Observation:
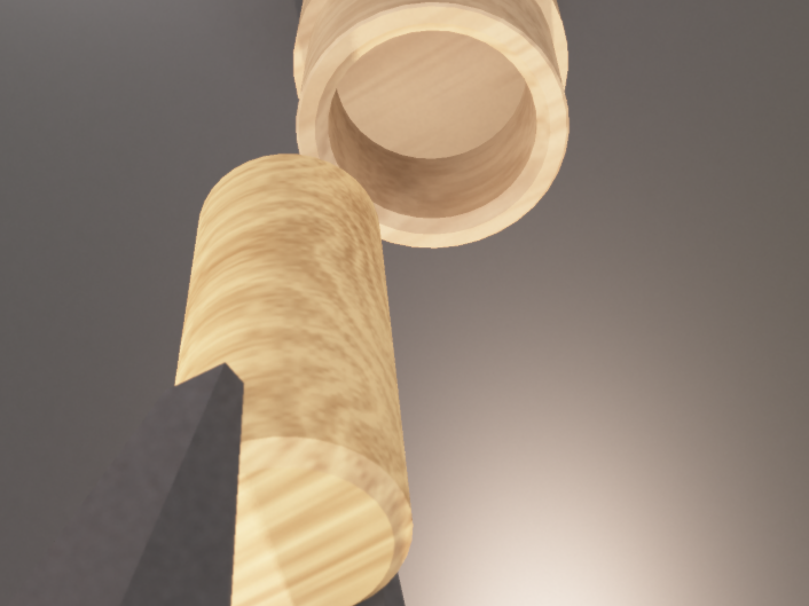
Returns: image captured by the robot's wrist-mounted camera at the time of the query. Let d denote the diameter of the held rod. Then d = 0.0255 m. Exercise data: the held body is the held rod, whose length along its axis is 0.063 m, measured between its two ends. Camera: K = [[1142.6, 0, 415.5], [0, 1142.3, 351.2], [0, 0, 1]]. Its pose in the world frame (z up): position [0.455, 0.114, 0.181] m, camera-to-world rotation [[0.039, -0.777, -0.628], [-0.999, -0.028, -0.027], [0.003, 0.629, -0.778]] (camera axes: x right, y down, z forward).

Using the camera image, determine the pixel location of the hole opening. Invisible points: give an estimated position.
(432, 135)
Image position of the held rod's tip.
(290, 229)
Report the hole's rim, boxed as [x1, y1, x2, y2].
[327, 36, 537, 224]
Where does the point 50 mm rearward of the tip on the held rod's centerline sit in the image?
(286, 463)
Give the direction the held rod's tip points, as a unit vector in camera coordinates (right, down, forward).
[-0.08, -0.59, 0.81]
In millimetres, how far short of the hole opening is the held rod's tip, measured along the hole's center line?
6 mm
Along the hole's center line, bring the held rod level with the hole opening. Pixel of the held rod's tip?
(293, 205)
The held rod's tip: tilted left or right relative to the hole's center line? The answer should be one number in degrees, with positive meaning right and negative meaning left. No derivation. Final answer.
-4
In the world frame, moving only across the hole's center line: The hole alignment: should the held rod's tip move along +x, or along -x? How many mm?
+x, 12 mm
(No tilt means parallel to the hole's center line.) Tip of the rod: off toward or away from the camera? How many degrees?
Away, 3°
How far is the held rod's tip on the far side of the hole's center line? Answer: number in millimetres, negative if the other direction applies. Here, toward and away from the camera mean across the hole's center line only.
13
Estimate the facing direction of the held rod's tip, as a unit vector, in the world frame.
[-0.05, 0.08, -1.00]
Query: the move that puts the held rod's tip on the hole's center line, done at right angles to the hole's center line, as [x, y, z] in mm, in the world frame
[12.2, -19.8, 0.0]
